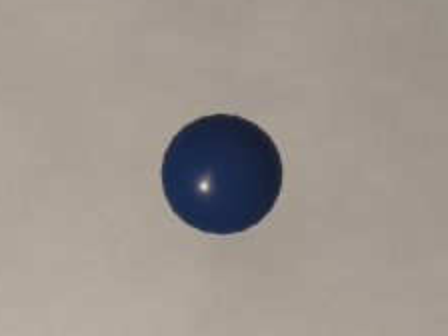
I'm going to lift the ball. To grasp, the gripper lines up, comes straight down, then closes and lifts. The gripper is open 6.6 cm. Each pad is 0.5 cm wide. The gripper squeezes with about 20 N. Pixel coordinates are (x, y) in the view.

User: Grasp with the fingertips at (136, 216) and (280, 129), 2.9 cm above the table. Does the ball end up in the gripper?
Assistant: Yes
